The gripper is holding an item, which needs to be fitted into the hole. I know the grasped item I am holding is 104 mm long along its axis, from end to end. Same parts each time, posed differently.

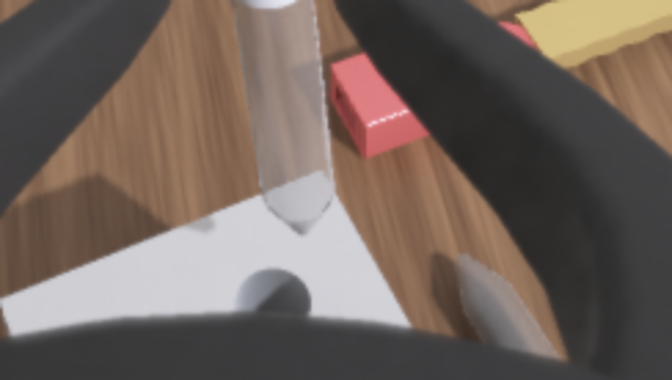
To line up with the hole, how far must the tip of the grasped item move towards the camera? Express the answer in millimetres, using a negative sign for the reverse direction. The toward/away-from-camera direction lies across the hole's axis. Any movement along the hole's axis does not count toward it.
2
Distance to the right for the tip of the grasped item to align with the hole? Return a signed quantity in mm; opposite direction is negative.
-5

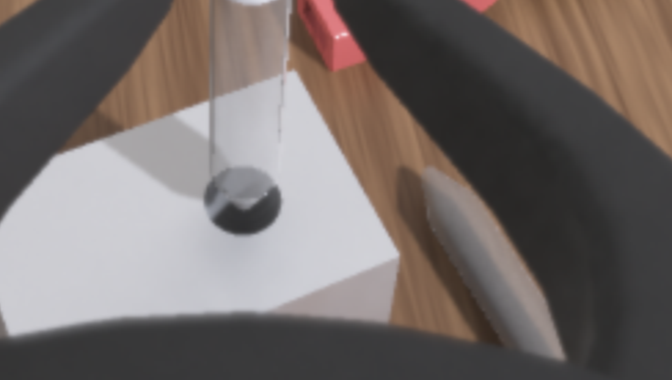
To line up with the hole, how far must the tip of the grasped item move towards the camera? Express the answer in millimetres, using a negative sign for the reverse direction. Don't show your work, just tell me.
0
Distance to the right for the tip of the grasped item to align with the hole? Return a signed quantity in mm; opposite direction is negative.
0

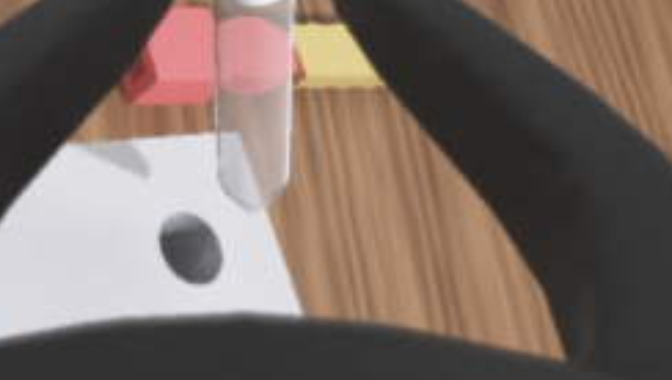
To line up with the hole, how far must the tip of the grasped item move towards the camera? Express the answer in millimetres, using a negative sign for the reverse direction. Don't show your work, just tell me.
3

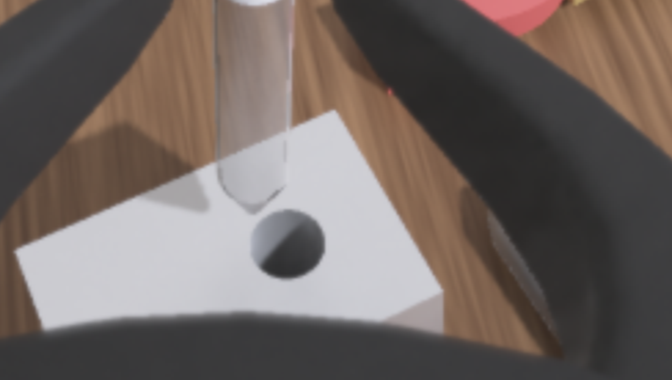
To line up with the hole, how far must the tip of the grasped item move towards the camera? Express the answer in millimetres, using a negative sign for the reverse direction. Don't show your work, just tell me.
1
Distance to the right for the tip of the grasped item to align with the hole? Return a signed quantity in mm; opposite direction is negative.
4
